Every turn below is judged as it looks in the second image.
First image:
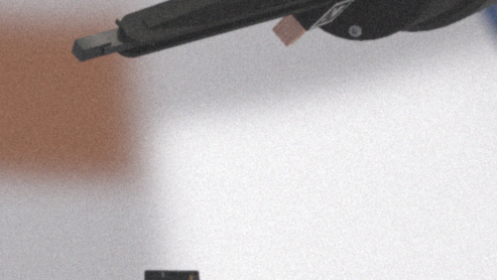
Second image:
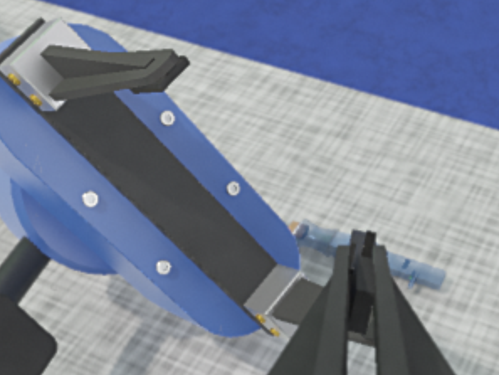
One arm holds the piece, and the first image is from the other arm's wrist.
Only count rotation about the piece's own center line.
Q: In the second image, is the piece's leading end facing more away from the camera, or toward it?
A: away
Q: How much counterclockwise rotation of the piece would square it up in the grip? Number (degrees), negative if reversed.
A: 12.4
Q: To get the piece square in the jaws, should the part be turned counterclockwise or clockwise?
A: counterclockwise
